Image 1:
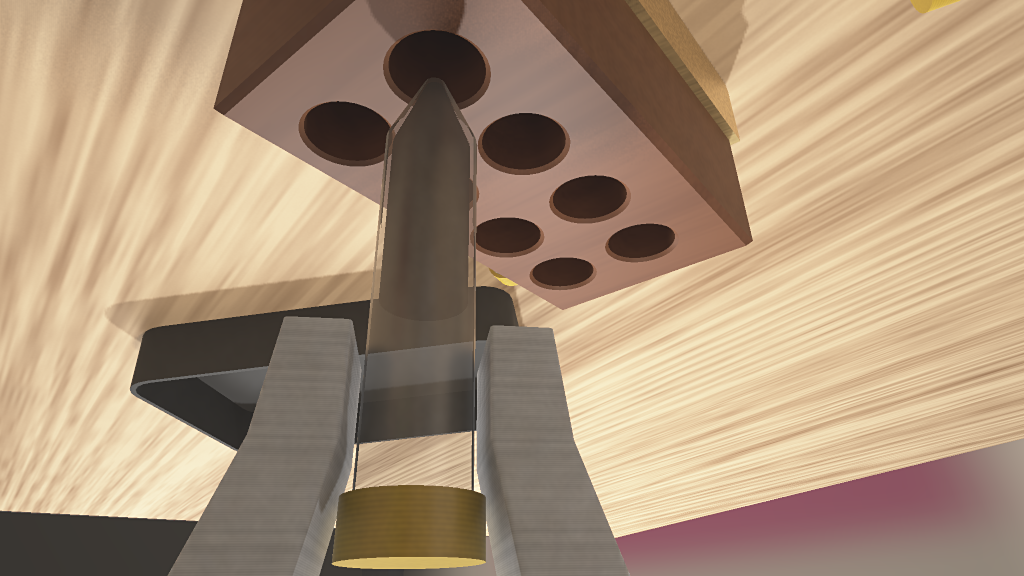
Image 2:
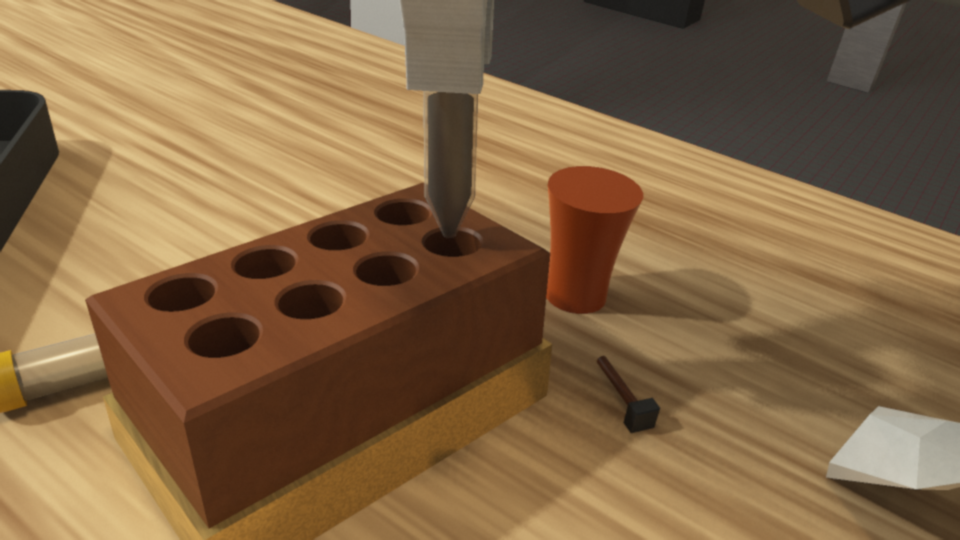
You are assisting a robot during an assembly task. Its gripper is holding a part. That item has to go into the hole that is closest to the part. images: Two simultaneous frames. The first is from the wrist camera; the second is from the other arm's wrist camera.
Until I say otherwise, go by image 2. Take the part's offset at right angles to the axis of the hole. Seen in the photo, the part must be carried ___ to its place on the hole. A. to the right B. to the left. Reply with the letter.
A
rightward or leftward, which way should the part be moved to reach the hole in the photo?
rightward
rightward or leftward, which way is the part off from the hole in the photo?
leftward
